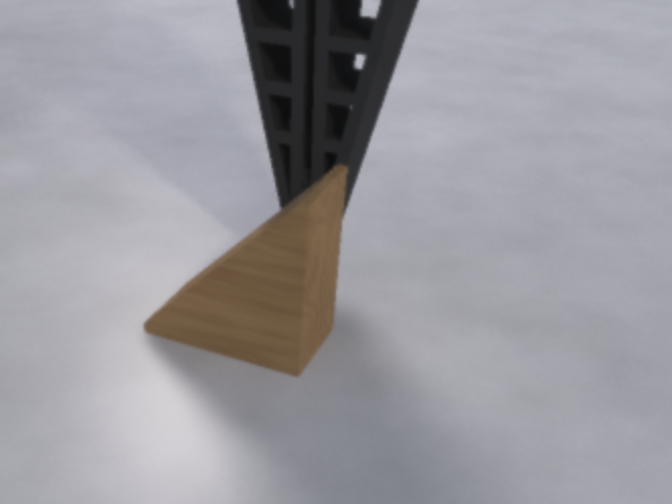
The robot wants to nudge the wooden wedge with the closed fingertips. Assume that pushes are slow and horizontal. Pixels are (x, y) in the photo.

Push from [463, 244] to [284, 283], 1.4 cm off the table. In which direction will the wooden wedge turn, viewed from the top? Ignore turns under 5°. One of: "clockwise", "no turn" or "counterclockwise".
clockwise
